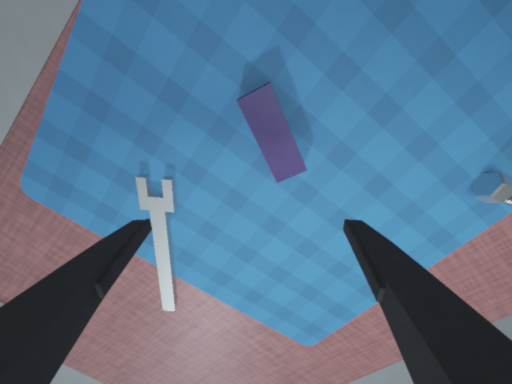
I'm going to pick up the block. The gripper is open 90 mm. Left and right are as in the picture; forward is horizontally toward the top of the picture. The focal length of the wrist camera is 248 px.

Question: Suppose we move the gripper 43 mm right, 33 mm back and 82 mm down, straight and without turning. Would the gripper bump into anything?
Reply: No
